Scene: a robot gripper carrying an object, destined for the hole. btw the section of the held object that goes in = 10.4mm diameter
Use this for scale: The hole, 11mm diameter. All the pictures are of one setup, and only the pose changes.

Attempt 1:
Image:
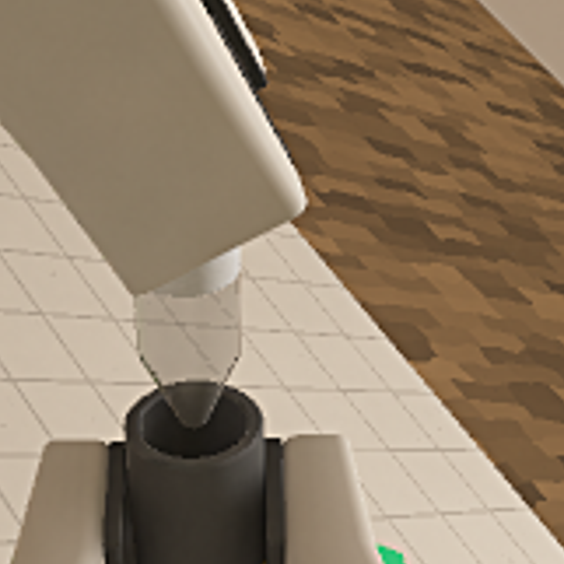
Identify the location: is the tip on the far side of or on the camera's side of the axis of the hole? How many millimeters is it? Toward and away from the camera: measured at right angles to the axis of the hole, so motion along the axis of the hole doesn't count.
0.0 mm
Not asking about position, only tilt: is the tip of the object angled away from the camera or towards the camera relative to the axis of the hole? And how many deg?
0°
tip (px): (193, 420)
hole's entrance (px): (193, 421)
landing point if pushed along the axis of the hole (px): (193, 421)

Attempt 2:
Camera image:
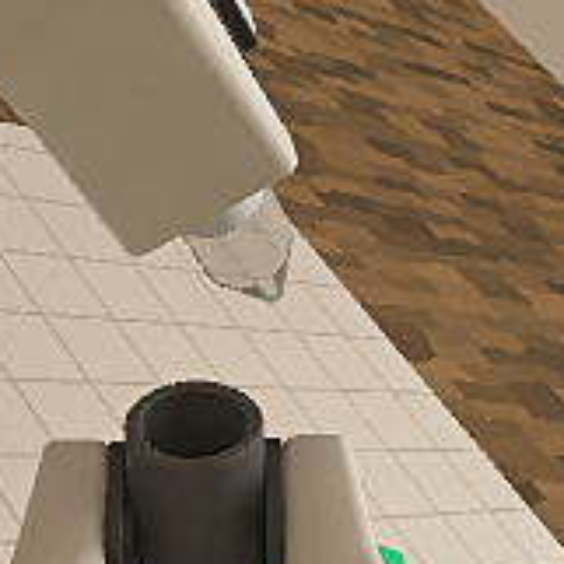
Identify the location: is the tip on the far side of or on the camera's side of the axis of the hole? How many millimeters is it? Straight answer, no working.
far side, 18.3 mm
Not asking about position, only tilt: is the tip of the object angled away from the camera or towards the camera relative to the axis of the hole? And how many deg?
away, 21°
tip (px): (272, 293)
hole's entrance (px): (193, 421)
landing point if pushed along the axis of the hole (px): (273, 315)

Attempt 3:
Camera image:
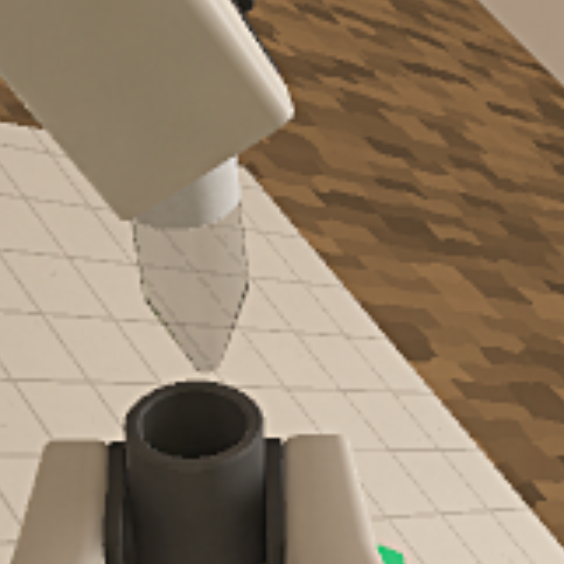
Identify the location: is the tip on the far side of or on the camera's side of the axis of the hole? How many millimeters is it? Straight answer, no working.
far side, 0.3 mm
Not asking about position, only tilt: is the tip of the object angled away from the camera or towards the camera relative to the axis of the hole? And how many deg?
towards, 1°
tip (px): (207, 365)
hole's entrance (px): (193, 421)
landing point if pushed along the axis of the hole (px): (209, 419)

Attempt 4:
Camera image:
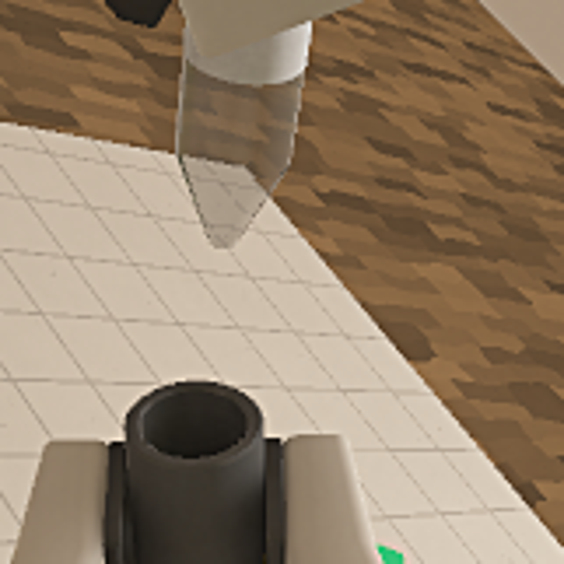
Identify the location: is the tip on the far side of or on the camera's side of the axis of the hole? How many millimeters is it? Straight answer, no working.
camera's side, 2.0 mm
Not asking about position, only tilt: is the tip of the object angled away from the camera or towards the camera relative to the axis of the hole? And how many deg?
away, 1°
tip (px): (222, 241)
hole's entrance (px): (193, 421)
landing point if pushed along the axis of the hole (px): (228, 432)

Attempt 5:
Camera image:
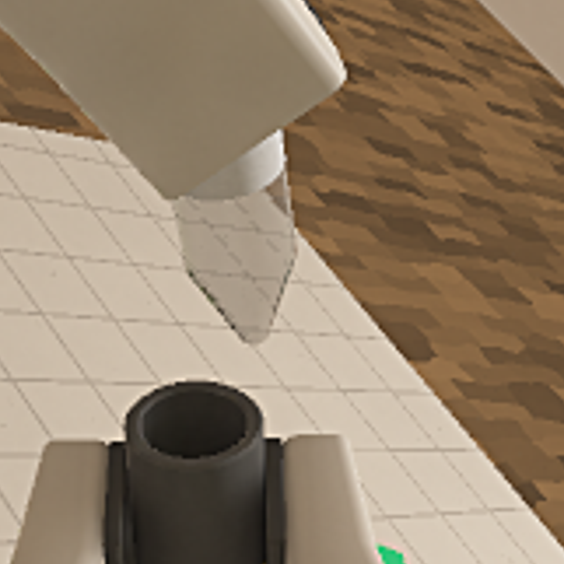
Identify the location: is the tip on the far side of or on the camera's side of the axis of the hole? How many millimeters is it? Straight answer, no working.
camera's side, 4.4 mm
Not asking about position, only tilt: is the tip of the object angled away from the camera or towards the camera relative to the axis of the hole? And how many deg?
away, 2°
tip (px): (254, 335)
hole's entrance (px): (193, 421)
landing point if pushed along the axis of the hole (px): (256, 446)

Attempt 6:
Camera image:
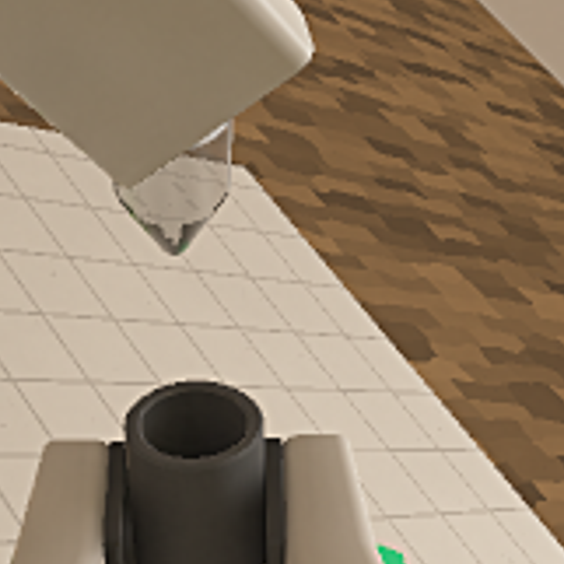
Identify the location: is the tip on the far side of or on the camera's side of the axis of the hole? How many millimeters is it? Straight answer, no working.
camera's side, 2.3 mm
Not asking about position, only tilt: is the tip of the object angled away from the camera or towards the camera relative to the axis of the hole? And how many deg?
away, 20°
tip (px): (174, 243)
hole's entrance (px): (193, 421)
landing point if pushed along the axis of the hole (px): (185, 436)

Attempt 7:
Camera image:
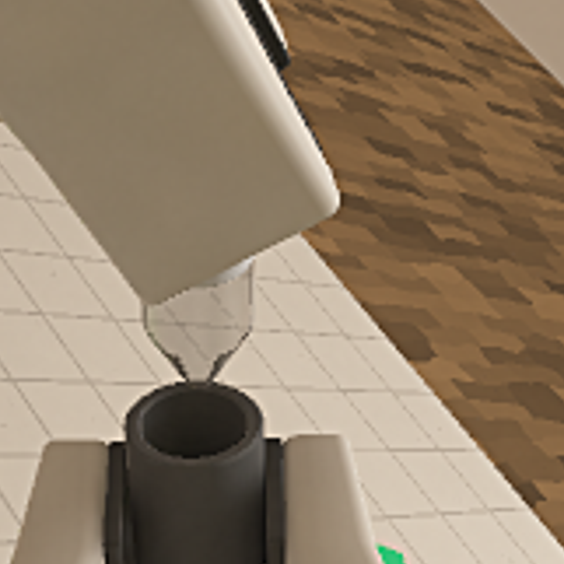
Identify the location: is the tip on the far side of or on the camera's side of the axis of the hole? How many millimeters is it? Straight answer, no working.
camera's side, 4.2 mm
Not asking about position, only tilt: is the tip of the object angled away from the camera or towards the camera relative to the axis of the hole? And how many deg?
away, 14°
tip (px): (199, 378)
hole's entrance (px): (193, 421)
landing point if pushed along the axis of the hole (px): (202, 447)

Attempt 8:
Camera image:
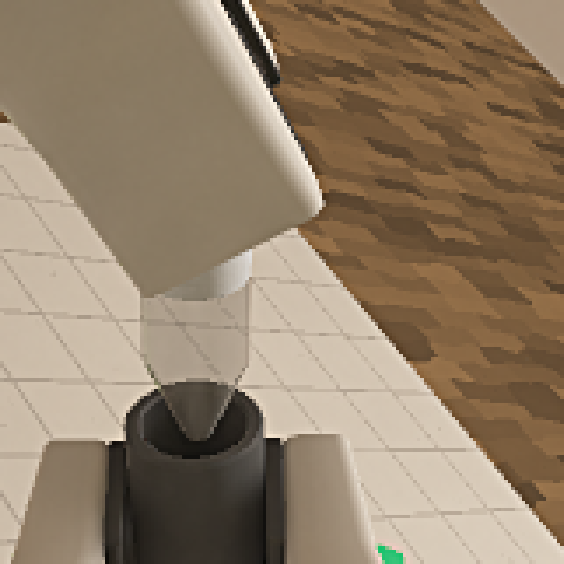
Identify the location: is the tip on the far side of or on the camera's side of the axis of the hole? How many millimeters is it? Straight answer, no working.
camera's side, 4.3 mm
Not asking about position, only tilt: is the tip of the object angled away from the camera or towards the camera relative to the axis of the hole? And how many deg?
towards, 2°
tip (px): (197, 433)
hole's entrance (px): (193, 421)
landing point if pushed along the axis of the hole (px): (198, 448)
